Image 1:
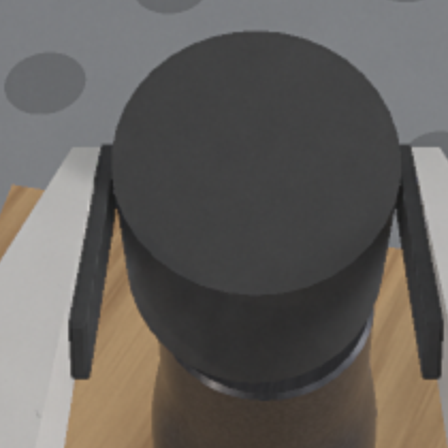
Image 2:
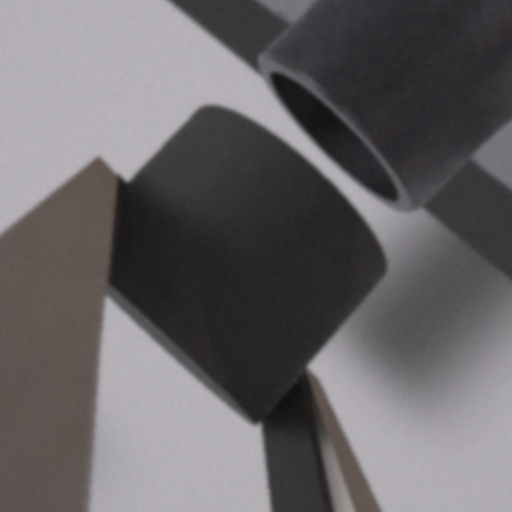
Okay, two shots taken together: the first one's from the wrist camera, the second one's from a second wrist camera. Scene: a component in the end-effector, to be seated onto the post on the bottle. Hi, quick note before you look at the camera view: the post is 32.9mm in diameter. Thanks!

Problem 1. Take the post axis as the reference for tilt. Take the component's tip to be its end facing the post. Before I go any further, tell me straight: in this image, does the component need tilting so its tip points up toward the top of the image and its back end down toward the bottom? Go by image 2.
No
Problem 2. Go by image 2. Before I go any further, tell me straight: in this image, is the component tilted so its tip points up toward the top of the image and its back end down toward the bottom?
Yes
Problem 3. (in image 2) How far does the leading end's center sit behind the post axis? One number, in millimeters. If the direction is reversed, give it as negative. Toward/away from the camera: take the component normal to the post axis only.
0.5
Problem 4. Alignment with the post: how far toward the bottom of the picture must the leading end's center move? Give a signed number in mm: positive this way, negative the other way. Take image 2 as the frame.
-1.4
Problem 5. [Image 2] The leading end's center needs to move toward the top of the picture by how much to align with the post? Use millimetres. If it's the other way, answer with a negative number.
1.4
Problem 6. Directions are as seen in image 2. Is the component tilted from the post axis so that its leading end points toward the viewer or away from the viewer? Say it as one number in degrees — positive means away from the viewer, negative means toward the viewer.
9
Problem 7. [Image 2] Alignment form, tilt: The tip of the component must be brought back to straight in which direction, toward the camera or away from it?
The tip must be brought back 9° toward the camera.
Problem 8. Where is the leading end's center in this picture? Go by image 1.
(255, 251)
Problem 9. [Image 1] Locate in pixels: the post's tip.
(265, 292)
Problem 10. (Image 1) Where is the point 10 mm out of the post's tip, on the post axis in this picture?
(265, 253)
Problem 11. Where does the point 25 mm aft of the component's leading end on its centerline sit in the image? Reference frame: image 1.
(256, 167)
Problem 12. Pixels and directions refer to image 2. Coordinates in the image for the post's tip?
(332, 137)
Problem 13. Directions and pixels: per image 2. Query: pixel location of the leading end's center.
(288, 193)
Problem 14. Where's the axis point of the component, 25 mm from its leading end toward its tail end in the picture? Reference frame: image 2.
(176, 317)
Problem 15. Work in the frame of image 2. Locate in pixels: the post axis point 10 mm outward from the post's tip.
(285, 184)
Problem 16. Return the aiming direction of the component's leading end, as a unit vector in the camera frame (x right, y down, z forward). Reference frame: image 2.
[0.67, -0.72, 0.19]
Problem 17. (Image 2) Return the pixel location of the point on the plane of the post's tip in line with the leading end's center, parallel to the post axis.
(338, 144)
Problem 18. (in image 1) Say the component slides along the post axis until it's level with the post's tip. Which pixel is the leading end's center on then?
(255, 293)
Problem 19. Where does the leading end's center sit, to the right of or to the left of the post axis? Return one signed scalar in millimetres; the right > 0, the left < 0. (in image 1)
-1.5
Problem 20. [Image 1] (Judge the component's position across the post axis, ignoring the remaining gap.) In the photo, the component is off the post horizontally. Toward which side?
The left side
